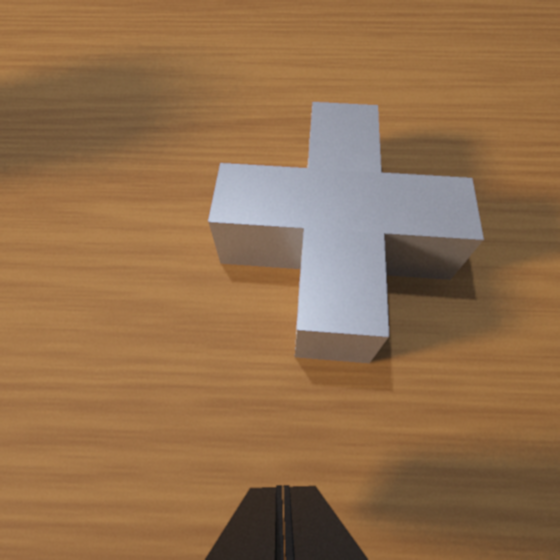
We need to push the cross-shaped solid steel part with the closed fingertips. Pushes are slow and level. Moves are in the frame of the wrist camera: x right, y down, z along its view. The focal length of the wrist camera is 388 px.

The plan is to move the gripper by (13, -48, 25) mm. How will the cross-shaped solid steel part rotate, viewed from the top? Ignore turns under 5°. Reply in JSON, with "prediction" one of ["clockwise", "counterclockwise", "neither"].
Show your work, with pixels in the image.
The push goes from (283, 514) to (325, 300).
In the image, it goes mostly up.
The center of mass is at (338, 223). Projected to the push's height, it's at (340, 216).
The push's line passes through the center of mass.
Pushing up, through the center of mass, slides it with almost no turn.
Answer: {"prediction": "neither"}
